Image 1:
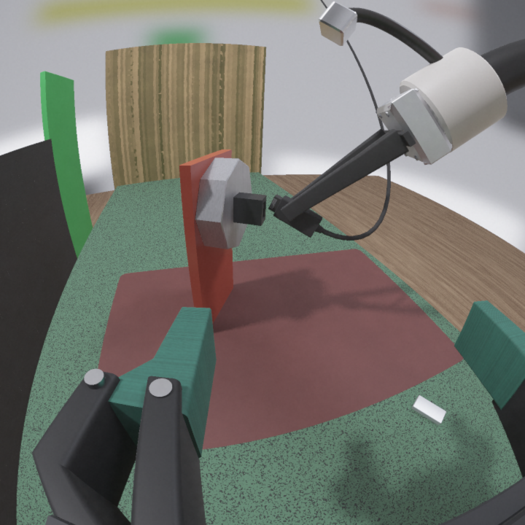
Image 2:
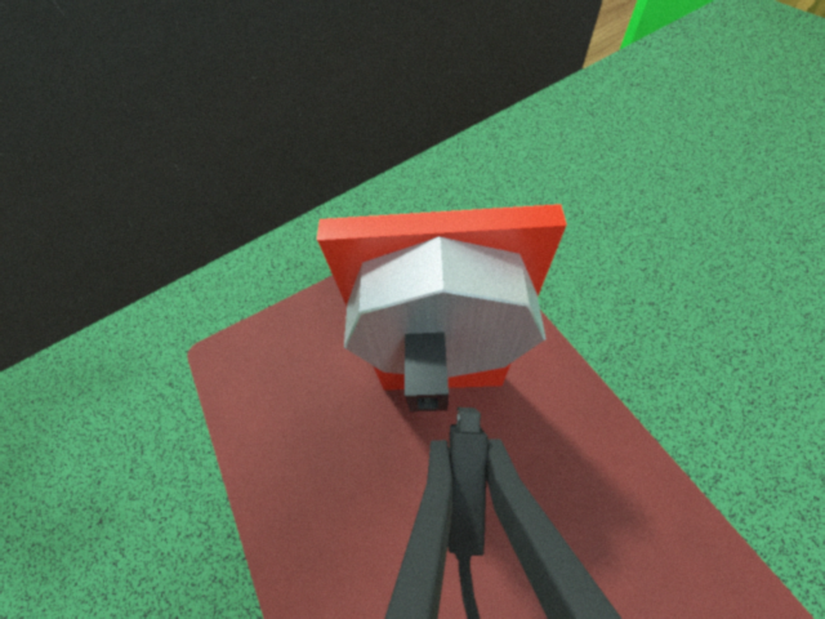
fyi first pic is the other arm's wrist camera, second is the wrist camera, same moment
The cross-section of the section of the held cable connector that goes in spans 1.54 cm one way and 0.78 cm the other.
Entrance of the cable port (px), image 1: (263, 210)
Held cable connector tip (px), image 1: (272, 201)
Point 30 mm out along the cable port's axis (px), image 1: (296, 214)
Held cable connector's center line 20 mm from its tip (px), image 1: (290, 211)
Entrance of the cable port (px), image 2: (427, 403)
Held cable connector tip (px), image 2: (468, 409)
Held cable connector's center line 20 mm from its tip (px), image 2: (466, 462)
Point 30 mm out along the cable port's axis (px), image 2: (430, 482)
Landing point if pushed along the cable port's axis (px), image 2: (467, 399)
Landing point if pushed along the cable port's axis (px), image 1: (268, 200)
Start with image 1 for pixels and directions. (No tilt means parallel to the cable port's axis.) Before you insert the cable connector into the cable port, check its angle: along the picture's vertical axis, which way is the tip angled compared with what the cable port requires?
Up
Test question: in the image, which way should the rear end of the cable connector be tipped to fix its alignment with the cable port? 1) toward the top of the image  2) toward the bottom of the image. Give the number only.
1
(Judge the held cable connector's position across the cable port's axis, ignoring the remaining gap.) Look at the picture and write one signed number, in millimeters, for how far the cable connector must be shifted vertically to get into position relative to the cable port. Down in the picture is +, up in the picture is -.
+9.2 mm
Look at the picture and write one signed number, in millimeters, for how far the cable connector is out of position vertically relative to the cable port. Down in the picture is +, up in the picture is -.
-9.2 mm
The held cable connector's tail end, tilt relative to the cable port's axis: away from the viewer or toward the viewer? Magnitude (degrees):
Away, 3°
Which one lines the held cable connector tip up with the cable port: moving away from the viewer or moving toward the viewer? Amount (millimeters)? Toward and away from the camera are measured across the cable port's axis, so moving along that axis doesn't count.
Toward, 13.8 mm
